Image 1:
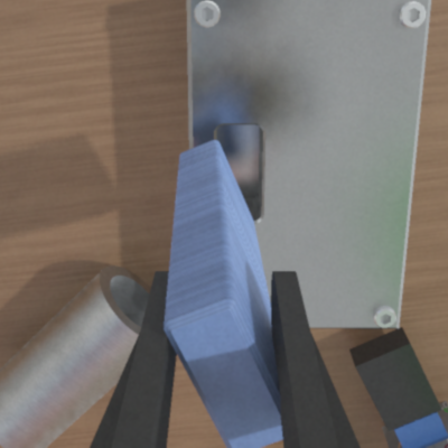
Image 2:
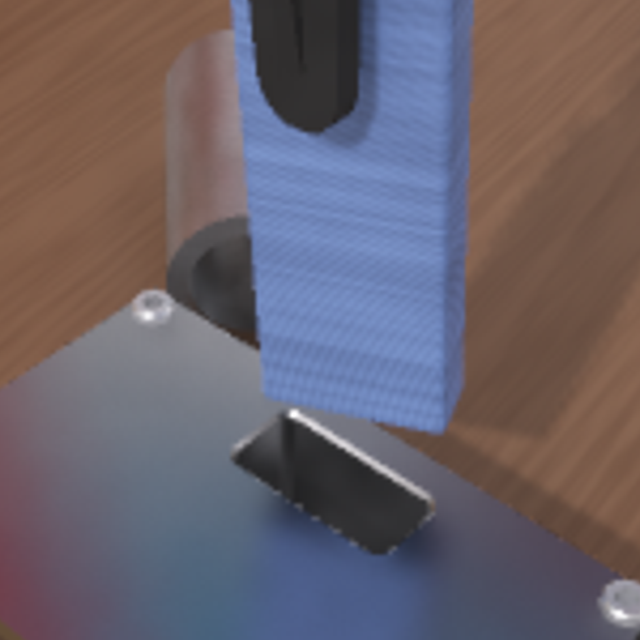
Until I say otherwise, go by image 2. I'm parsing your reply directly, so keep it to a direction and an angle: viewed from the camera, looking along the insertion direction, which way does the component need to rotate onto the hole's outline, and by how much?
clockwise 22°

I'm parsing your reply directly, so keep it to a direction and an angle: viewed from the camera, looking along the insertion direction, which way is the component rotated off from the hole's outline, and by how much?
counterclockwise 22°

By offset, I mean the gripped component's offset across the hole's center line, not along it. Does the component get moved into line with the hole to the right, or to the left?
left

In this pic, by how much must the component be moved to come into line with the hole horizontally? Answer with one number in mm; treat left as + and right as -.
+3.9 mm

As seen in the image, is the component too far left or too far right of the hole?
Too far right

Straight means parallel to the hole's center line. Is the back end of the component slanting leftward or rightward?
It slants leftward.

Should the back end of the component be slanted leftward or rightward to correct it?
It should be slanted rightward.

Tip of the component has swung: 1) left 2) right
2

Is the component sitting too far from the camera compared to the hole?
Yes

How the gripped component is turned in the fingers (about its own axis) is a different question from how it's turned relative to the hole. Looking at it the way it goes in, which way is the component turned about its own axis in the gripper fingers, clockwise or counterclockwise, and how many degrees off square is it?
22° counterclockwise
